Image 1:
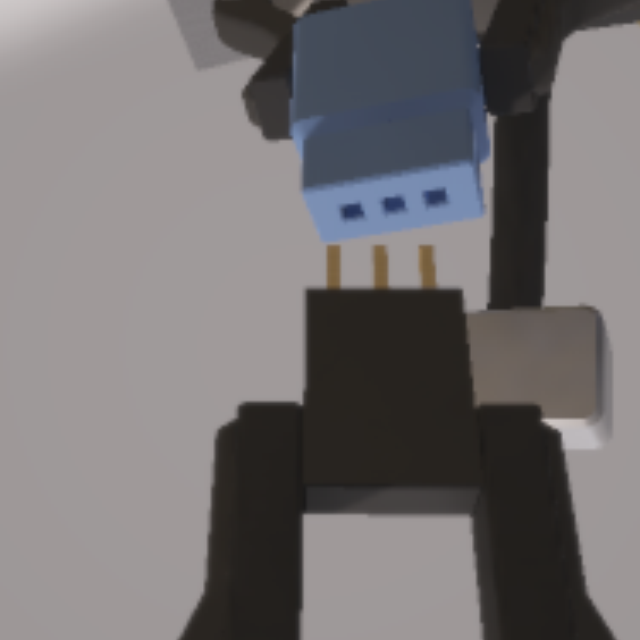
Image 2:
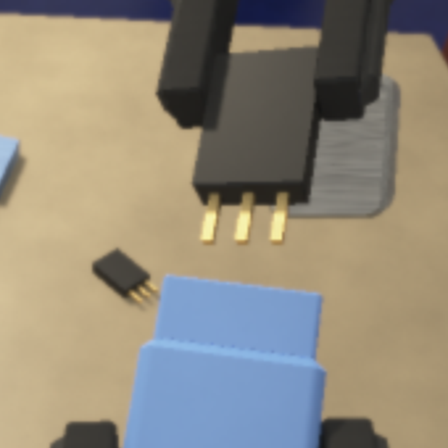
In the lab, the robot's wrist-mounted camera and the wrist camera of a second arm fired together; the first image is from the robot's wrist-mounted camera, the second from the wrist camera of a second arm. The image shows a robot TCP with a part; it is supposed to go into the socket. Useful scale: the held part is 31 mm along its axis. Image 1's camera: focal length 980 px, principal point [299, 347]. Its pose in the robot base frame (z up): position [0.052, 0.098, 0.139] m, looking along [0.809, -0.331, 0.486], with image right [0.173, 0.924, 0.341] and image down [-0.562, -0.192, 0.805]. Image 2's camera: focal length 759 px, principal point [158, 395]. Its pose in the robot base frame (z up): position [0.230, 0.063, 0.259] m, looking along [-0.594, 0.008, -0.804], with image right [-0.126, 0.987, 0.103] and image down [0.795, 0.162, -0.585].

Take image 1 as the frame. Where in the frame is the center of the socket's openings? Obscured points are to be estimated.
[394, 205]

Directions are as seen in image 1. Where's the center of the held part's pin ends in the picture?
[379, 249]

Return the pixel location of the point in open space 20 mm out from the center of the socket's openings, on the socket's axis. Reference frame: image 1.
[400, 346]

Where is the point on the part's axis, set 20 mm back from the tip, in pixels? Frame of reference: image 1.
[386, 403]

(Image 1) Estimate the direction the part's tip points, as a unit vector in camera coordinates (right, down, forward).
[0.01, -0.81, 0.58]

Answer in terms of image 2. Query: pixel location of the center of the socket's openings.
[241, 297]

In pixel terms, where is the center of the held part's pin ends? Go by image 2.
[241, 242]

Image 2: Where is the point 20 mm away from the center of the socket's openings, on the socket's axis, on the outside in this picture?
[260, 163]

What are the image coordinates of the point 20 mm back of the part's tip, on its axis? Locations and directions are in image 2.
[262, 122]

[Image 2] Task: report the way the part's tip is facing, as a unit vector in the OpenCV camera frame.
[-0.18, 0.95, -0.26]

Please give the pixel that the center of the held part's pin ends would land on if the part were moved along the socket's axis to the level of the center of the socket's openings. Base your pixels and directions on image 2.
[232, 307]

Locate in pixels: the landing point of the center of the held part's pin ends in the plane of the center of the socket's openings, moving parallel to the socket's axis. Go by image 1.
[377, 182]

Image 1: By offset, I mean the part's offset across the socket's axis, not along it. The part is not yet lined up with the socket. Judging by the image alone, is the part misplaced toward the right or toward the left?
Toward the left

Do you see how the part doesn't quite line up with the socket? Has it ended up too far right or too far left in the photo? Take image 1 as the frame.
It's ended up too far left.

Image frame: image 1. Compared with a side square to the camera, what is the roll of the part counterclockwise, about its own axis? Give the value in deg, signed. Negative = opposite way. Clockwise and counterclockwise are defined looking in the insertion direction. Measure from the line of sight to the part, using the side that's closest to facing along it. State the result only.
-5.1

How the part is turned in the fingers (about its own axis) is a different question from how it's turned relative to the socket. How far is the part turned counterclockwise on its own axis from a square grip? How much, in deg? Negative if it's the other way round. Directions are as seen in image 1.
0.0

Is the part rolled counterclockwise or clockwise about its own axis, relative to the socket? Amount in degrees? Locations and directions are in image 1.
clockwise, 15.5 deg

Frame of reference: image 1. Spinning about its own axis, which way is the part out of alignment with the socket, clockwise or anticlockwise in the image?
It's out clockwise.

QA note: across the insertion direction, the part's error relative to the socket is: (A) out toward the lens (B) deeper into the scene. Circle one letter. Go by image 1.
A

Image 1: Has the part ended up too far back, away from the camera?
No

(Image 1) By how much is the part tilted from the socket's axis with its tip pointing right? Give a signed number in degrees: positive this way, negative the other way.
-0.8
